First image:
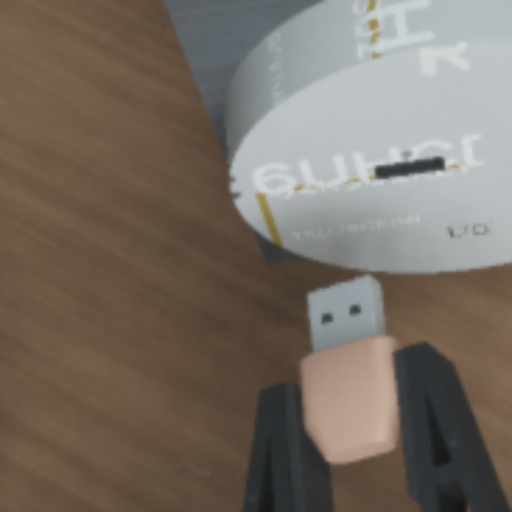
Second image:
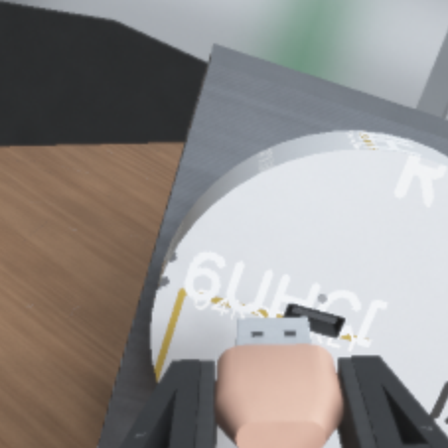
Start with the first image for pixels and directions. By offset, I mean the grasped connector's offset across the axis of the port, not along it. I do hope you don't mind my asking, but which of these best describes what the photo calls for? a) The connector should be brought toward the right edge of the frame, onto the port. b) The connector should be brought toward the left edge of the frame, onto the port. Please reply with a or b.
a
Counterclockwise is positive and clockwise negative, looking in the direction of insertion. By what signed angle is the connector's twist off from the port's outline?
+18.6°
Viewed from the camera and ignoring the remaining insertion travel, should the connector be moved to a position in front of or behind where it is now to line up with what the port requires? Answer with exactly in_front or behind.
behind
